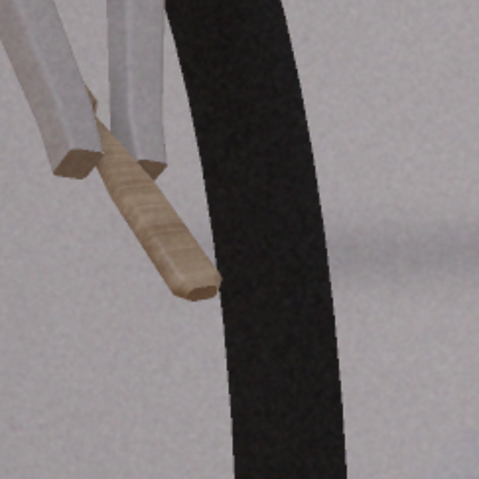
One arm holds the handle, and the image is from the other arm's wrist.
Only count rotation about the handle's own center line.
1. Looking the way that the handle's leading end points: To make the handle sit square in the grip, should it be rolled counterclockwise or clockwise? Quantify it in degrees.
counterclockwise, 16°
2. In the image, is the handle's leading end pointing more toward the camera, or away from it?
toward
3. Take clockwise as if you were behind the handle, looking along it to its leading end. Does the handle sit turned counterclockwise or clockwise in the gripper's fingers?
clockwise
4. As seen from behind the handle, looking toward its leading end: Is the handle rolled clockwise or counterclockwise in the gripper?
clockwise
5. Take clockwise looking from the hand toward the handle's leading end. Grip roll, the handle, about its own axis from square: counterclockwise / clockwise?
clockwise
